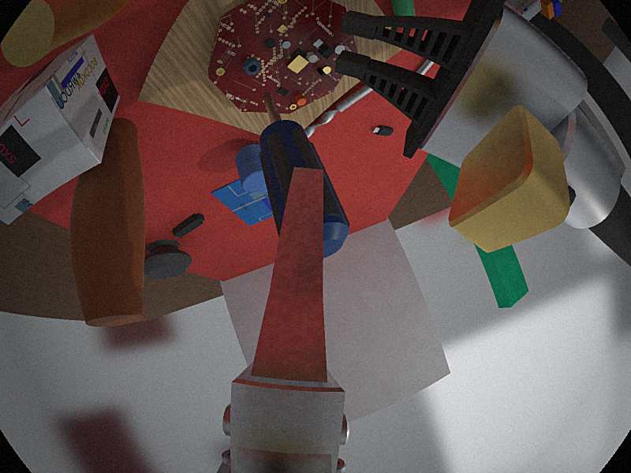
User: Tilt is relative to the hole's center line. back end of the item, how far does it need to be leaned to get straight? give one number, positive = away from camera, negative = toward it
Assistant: +10°

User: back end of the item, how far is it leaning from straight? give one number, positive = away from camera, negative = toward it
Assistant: -10°

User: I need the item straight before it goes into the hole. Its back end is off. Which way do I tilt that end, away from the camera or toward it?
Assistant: Away from the camera.

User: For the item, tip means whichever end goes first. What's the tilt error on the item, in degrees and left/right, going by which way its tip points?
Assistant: 2° right

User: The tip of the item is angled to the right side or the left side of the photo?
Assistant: It is angled to the right side.

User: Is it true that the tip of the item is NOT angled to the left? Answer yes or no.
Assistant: yes

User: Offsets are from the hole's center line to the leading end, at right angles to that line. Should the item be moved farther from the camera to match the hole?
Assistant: No

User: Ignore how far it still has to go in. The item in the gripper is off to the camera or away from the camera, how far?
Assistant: Away from the camera, 4 mm.

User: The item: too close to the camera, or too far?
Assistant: Too far

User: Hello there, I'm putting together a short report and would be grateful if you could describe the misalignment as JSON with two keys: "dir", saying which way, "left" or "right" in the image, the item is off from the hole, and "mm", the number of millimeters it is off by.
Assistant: {"dir": "right", "mm": 1}
